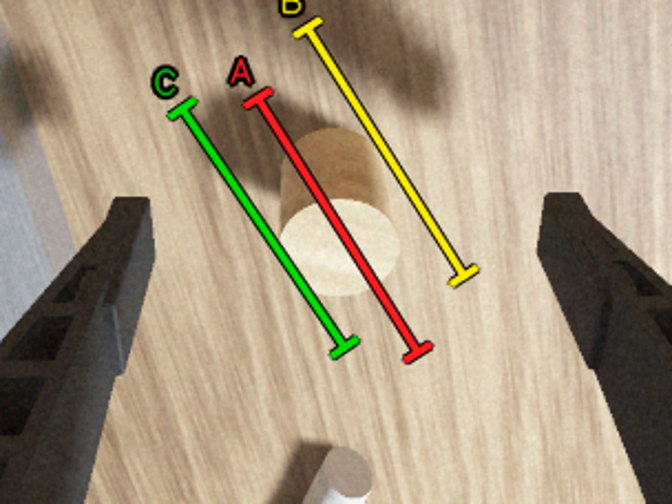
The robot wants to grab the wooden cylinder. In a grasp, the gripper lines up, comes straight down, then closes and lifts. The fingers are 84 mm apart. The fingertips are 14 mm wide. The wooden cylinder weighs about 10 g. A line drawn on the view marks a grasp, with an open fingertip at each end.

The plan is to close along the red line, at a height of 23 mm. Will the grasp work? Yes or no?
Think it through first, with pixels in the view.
Open fingertips: (257, 98) and (417, 352)
Way in: clear.
The fingers overlap it by 6 mm from their tips.
Width at the pads: 26 mm
Once gripped, the pads press on it head-on.
Weight: about 10 g
Center of mass: (335, 207), 1 mm horizontally from the middle of where it's gripped
The pads can hold that.
Answer: Yes
